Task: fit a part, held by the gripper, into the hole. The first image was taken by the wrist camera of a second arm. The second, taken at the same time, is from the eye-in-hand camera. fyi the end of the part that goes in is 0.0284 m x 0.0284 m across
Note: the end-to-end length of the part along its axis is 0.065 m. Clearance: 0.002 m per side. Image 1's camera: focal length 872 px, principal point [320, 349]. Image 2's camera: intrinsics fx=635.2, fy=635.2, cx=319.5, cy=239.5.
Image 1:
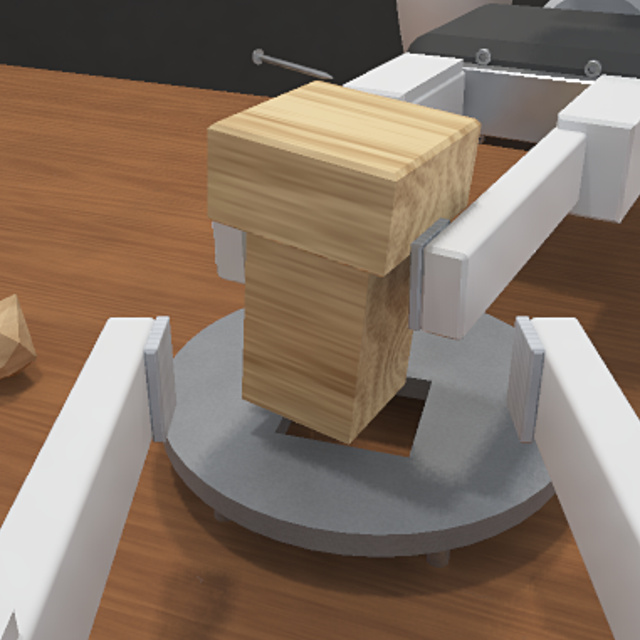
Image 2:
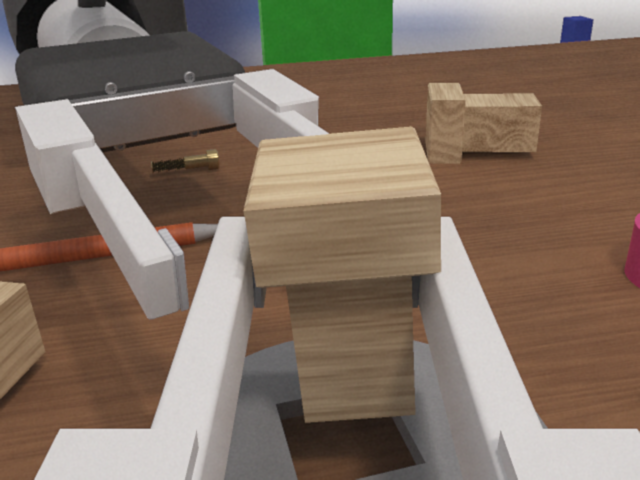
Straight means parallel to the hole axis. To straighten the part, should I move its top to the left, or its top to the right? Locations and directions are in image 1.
Top to the left

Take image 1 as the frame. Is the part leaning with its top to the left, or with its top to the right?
Top to the right

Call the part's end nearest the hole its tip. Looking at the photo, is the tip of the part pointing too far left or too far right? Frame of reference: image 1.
It's pointing too far left.

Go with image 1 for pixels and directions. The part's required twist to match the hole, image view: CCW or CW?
CCW

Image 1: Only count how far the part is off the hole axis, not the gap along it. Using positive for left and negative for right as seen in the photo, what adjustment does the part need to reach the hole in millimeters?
-7.8 mm

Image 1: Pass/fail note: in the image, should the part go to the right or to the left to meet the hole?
To the right

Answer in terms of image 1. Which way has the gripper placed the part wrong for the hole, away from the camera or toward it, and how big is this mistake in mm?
Toward the camera, 6.9 mm.

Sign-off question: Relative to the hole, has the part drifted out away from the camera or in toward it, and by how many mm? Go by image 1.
In toward the camera, 6.9 mm
